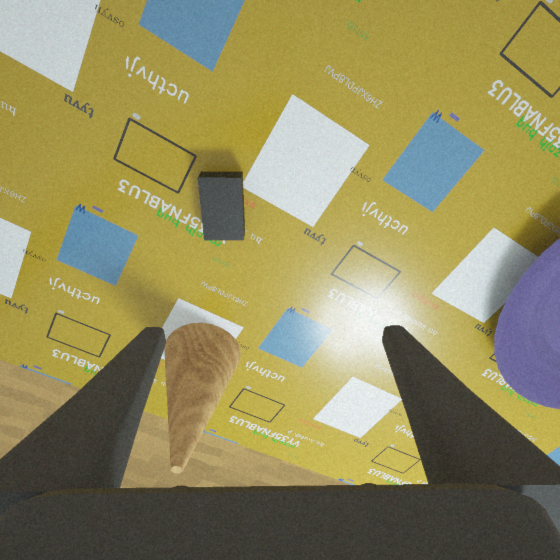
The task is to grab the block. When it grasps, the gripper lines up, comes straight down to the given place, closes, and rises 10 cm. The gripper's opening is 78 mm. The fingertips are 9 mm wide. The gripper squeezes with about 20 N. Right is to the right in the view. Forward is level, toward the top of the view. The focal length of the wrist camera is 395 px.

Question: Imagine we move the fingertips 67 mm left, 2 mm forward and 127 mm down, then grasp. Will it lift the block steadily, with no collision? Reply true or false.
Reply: false

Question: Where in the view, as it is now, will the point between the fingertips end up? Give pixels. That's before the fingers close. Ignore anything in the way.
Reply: [167, 203]

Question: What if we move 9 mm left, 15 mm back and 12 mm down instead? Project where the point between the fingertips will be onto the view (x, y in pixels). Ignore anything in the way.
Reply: [251, 344]

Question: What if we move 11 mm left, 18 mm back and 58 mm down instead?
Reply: [253, 289]

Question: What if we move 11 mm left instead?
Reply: [243, 335]

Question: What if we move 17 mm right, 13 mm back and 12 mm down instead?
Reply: [317, 339]

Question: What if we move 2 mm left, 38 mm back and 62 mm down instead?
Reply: [270, 316]

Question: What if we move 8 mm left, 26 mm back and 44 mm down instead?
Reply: [257, 317]

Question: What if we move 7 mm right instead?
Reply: [293, 334]

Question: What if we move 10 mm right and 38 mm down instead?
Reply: [295, 279]
